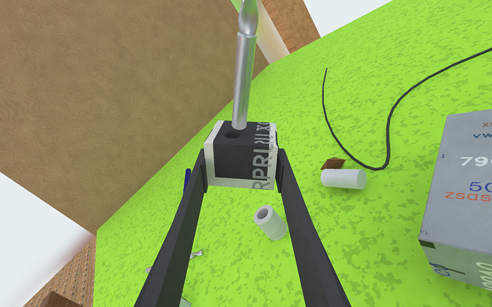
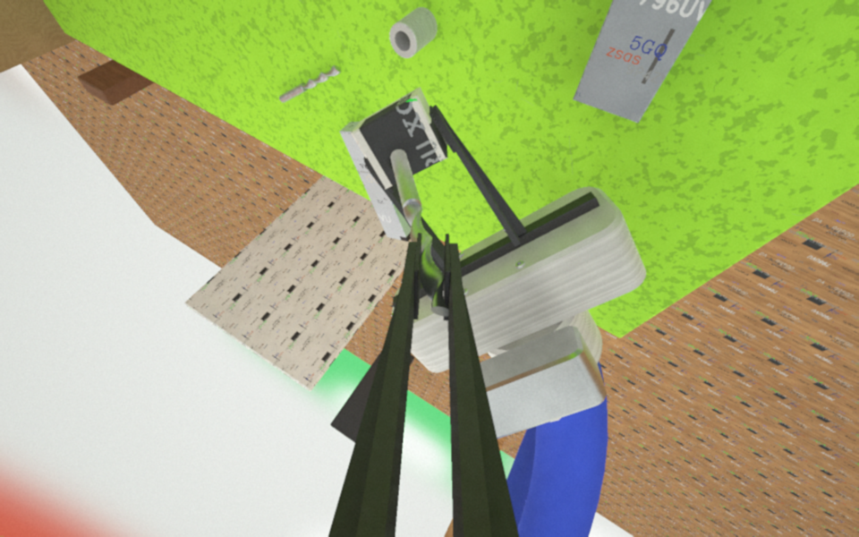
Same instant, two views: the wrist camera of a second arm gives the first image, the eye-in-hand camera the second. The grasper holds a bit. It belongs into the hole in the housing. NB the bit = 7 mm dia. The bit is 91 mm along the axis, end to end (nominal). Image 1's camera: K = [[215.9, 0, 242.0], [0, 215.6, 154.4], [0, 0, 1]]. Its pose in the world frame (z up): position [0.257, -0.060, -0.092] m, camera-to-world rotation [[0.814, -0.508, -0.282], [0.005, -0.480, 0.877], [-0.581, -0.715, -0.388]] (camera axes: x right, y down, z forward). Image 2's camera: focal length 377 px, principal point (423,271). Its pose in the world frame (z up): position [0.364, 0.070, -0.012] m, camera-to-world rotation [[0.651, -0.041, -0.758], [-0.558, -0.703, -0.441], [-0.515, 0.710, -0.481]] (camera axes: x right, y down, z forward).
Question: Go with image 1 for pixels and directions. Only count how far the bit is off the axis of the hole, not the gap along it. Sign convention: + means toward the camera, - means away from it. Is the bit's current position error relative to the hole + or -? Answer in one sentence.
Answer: The error is -.
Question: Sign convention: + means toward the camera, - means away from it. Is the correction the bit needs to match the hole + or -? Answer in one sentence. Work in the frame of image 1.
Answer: The correction is +.
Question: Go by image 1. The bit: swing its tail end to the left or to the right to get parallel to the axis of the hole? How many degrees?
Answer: 4° left
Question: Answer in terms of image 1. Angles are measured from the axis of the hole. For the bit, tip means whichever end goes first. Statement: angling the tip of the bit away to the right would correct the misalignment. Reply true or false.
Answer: true
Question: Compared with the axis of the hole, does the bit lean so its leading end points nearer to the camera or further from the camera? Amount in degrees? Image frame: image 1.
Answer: 15° further
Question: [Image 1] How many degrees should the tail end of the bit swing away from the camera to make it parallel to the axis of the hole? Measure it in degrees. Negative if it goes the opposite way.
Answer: 15
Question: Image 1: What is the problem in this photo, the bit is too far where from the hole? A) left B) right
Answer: B
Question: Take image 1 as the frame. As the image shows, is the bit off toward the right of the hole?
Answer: Yes
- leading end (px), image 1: (238,126)
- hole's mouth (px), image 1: (232,134)
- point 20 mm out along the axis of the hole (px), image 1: (232,92)
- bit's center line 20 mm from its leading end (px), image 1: (242,87)
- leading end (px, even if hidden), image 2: (398,156)
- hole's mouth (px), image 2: (397,161)
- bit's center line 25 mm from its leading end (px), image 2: (406,185)
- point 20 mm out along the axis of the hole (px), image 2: (392,176)
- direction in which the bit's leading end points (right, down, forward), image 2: [-0.18, -0.68, 0.71]
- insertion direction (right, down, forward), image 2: [0.04, -0.55, 0.83]
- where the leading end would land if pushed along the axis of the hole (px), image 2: (399,154)
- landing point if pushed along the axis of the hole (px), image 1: (238,132)
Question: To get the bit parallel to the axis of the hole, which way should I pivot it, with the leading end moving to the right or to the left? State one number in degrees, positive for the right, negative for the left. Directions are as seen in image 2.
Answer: 15
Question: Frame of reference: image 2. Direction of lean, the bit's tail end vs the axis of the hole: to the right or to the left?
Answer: right
